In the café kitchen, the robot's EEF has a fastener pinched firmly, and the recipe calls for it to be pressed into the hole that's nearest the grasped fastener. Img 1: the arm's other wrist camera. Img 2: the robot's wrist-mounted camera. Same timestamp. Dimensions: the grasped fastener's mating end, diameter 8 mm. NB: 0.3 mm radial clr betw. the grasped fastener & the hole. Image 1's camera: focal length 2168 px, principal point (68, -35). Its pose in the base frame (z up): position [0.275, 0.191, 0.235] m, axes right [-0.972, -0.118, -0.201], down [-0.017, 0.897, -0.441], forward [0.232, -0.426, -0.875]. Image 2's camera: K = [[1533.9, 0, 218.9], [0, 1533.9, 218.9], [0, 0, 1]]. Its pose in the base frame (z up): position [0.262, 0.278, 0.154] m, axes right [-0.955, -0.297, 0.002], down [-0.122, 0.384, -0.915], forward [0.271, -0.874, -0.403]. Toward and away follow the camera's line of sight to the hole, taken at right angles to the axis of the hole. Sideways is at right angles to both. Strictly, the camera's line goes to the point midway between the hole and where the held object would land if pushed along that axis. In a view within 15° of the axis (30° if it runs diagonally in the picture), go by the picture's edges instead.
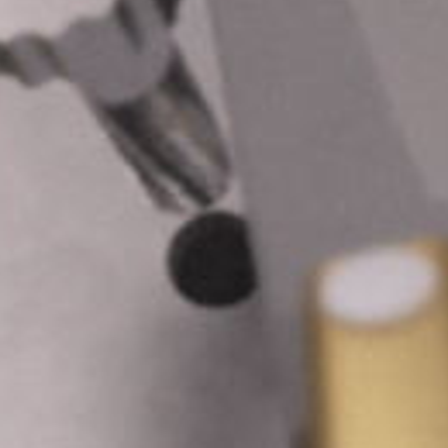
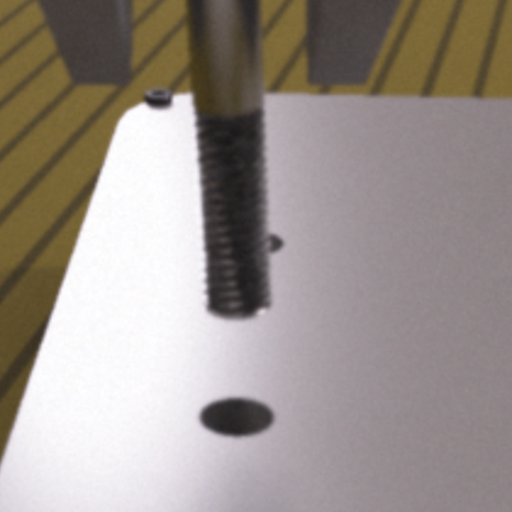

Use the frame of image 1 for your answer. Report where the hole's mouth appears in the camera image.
(216, 259)
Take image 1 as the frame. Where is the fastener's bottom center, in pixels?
(186, 170)
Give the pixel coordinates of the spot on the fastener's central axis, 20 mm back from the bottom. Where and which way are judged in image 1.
(130, 73)
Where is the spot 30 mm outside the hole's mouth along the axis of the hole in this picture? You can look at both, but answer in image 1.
(157, 124)
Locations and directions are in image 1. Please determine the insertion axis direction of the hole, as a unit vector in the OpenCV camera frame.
[0.20, 0.44, 0.87]
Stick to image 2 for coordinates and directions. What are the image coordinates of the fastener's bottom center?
(237, 305)
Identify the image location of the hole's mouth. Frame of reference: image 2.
(236, 416)
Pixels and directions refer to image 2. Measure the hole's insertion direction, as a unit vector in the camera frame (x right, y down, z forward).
[0.00, 0.92, 0.40]
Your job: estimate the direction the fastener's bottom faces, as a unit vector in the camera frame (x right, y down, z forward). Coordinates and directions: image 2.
[0.05, 0.91, 0.40]
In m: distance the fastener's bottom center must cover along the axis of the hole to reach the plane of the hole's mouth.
0.0124 m
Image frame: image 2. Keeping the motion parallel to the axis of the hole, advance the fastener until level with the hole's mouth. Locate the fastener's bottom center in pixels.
(236, 402)
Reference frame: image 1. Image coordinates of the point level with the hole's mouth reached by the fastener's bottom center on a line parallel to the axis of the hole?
(209, 223)
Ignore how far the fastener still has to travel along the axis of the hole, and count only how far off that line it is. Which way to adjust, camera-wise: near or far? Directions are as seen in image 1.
Near.
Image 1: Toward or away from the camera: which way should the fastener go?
Toward the camera
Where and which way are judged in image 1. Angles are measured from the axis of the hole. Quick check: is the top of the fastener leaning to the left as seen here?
Yes.
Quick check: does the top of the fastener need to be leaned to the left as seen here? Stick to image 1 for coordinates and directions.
No.
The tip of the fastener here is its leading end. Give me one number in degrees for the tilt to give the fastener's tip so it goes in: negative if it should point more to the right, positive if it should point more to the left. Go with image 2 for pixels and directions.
+3°
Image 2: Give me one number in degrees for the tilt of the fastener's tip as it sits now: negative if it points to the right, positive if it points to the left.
-3°
